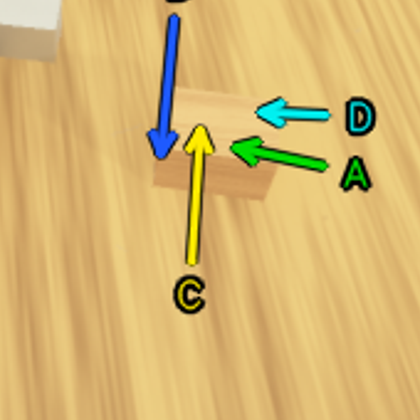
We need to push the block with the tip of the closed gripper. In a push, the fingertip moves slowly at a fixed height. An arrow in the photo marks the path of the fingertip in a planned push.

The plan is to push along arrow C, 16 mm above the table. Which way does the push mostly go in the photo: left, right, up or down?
up

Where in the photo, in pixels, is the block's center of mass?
(215, 143)

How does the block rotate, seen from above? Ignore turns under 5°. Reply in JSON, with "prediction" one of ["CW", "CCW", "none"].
{"prediction": "CW"}
